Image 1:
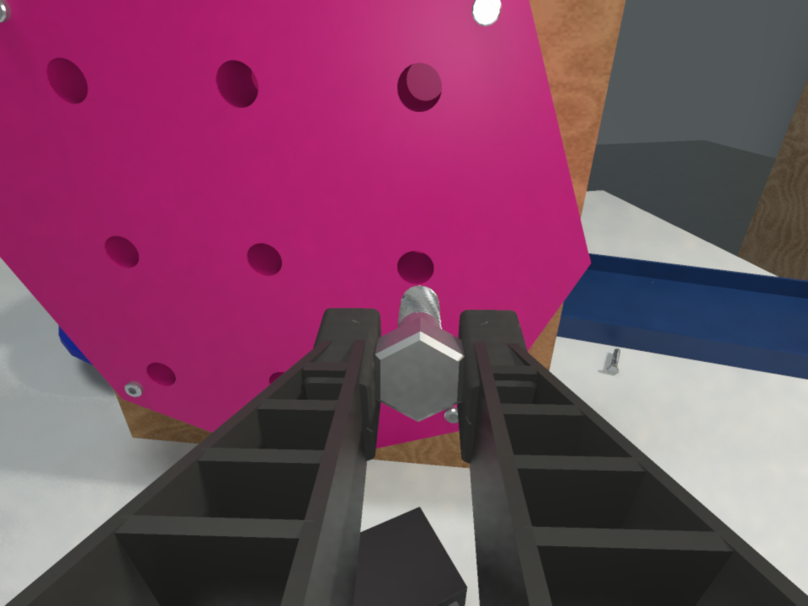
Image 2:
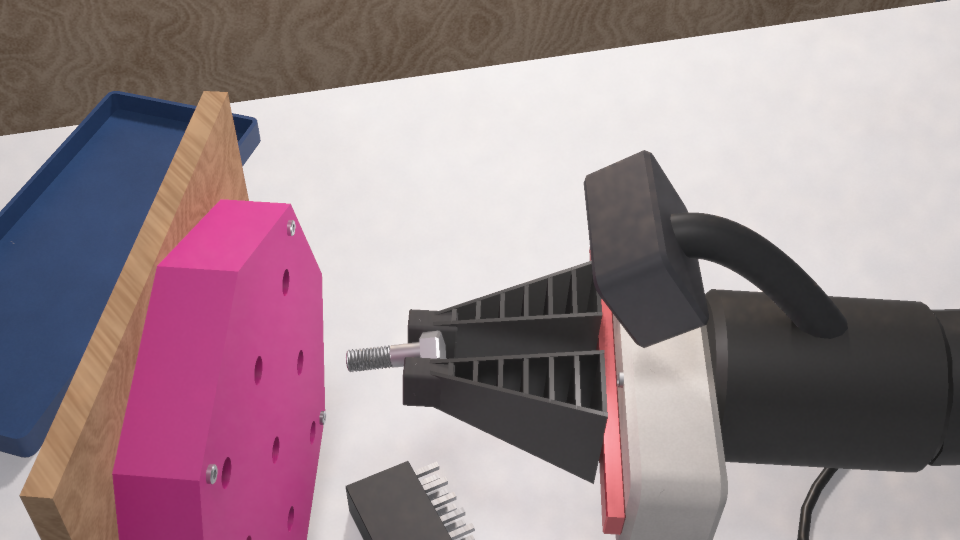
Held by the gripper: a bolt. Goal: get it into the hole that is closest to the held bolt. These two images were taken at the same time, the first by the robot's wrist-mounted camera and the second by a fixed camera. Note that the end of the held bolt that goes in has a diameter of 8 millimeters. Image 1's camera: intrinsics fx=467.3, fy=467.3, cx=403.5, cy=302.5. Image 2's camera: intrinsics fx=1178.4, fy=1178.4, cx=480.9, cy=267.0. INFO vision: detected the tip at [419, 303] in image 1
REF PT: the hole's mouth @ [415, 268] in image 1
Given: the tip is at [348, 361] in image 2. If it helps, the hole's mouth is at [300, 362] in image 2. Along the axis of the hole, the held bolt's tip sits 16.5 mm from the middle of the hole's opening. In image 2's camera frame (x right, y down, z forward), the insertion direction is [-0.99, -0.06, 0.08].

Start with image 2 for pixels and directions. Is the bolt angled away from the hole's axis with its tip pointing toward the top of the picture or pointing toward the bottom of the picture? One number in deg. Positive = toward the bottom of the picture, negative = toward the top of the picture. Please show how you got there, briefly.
Tip at [348, 361]
30 mm back along its center line: [434, 351]
If it were straight, that would be at [435, 367]
The difference has a component of 15.3 px toward the top of the picture
At about 2.95 px/mm, that's 15.3 / 2.95 = 5.2 mm
Its tail end leans asin(5.2 / 30) = 10° that way, so its tip points toward the bottom of the picture
Final answer: 10
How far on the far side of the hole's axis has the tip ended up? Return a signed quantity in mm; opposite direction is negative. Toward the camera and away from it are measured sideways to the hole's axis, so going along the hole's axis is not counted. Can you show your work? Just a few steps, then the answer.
Image 2: tip at [348, 361], hole at [300, 362]
Image 1: tip at [419, 303], hole at [415, 268]
Let g be the gap along the axis, d the offset away from image 2's camera, and s the offset downward in image 2
s ≈ -1.7 mm
In image 2 it looks 16.4 mm out along the axis: 0.97 g + 0.22 d = 16.4
In image 1 it looks 2.2 mm across the axis (right is positive): 0.76 d - 0.65 s = 2.2
Solving: g = 16.6 mm, d = 1.4 mm
Final answer: 1.4
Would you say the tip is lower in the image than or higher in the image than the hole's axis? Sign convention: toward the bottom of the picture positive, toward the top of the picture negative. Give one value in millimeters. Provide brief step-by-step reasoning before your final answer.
Tip at [348, 361], hole at [300, 362]
Gap along the axis ≈ 16.5 mm
Pushed straight in, it lands at [301, 357]
Its miss has a component of 5.1 px toward the top of the picture
Scale that way ≈ 2.93 px/mm
Offset = 5.1 / 2.93 = 1.7 mm
Final answer: -1.7
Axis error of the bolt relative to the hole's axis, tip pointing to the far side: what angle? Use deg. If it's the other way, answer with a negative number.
6
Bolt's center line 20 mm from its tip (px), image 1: [419, 343]
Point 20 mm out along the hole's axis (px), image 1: [406, 311]
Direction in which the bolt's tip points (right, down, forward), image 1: [0.03, -0.33, 0.94]
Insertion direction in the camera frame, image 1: [0.11, -0.50, 0.86]
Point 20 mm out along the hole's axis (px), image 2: [357, 366]
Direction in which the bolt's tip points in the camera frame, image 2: [-0.98, 0.12, 0.16]
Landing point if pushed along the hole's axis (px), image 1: [425, 268]
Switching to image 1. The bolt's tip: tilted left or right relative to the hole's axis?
Left
